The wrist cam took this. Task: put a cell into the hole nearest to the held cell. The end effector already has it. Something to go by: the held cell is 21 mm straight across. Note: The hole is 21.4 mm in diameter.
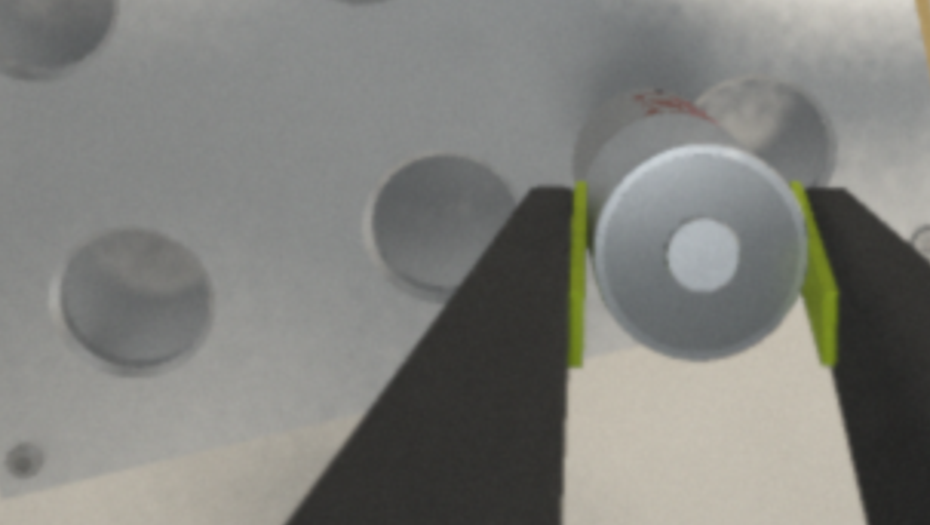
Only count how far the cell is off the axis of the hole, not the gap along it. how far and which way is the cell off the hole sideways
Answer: 15.4 mm left

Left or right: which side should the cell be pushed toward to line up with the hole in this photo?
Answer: right

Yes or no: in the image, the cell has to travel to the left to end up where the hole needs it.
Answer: No

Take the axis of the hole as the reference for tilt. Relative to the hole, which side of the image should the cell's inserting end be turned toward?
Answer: Right

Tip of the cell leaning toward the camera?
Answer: No

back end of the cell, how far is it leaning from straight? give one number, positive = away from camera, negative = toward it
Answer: -12°

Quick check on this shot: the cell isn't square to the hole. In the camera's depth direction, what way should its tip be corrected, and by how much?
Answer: Toward the camera, 12°

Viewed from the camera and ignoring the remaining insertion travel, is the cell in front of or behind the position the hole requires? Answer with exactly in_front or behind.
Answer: in_front

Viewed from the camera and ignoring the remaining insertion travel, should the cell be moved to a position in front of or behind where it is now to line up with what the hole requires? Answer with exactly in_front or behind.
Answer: behind
